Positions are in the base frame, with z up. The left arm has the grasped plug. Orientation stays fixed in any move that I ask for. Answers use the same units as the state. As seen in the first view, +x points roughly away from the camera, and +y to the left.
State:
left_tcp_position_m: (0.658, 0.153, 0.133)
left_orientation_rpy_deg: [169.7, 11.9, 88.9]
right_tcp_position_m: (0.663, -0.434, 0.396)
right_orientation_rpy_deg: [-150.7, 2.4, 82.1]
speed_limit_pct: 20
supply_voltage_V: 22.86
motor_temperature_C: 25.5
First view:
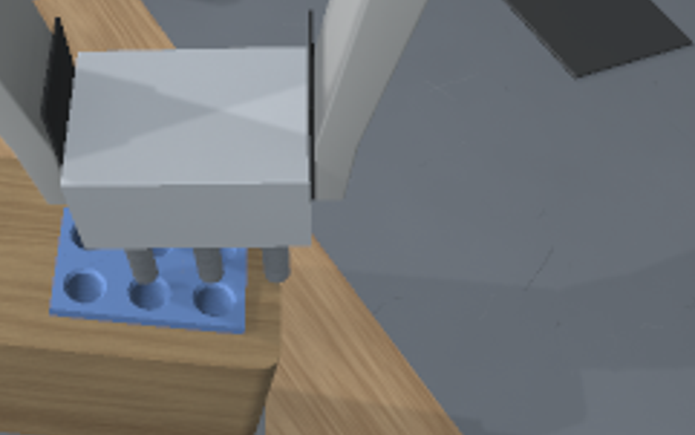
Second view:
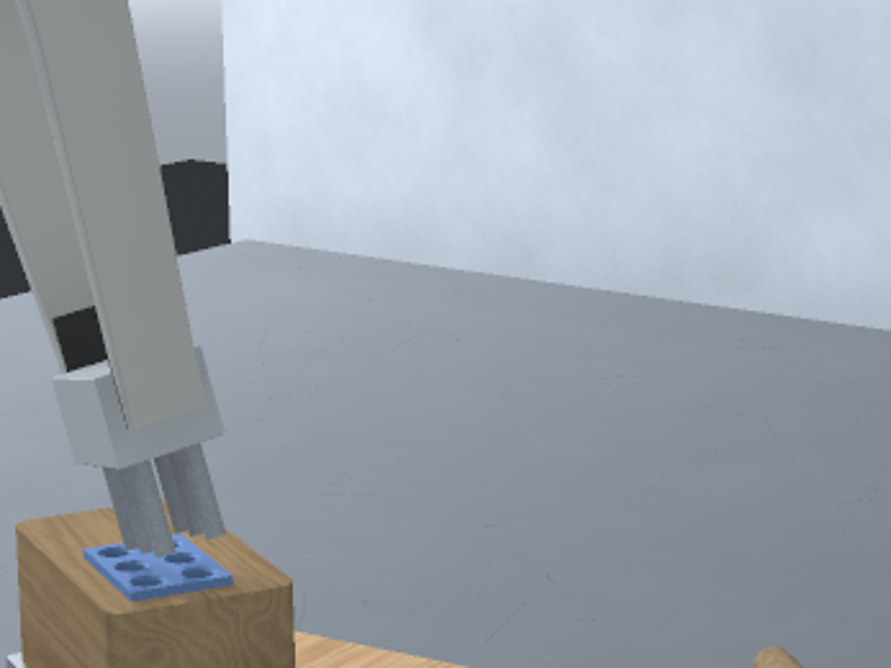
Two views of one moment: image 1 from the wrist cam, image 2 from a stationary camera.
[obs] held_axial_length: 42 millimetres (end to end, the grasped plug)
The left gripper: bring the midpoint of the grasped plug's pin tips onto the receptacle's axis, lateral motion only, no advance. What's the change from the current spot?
(-0.001, 0.011, 0.000)
